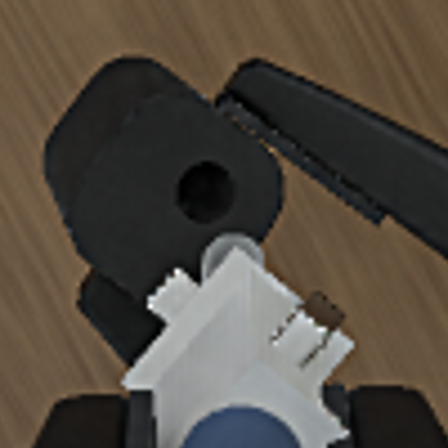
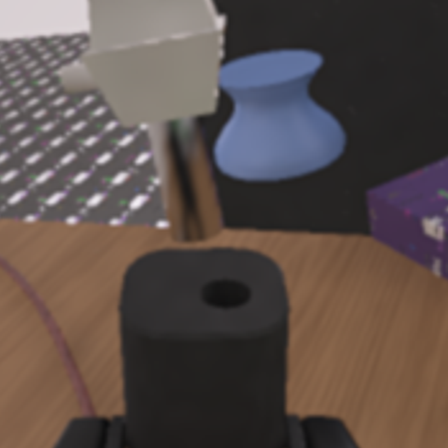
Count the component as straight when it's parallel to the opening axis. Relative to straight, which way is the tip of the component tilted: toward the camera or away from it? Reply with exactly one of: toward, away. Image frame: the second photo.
toward
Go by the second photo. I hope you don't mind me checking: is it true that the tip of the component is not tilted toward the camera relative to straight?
No
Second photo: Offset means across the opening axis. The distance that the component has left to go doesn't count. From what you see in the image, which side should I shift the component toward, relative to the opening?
The right
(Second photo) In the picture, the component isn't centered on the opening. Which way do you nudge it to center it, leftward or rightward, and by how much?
Rightward, 4 mm
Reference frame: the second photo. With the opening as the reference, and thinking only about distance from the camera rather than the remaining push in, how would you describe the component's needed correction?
Further from the camera
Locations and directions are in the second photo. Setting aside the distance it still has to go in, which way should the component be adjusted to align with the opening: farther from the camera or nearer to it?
Farther
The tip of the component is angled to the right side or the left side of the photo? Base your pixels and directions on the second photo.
It is angled to the right side.
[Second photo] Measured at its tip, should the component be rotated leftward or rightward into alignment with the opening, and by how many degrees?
Leftward, 10°
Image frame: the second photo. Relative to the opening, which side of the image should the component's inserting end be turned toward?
Left
